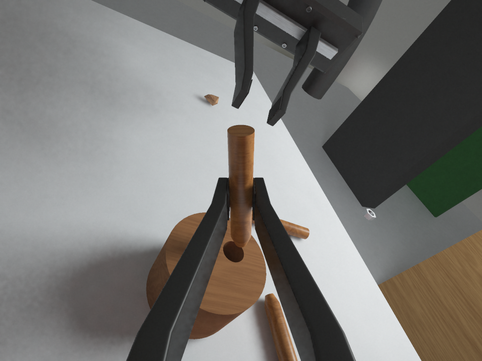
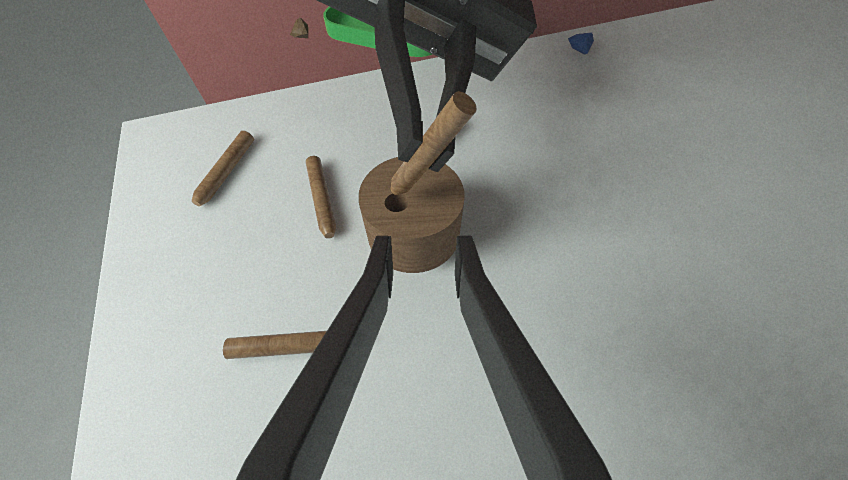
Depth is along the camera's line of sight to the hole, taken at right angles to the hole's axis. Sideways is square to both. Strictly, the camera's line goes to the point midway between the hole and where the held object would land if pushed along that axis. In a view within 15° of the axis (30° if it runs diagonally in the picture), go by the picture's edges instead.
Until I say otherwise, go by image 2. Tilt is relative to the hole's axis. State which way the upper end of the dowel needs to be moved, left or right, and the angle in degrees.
Left, 27 degrees

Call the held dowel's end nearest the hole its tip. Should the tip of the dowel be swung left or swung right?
It should be swung right.

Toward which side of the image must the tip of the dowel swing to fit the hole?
Right

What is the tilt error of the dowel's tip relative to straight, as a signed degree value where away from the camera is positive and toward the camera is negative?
+10°
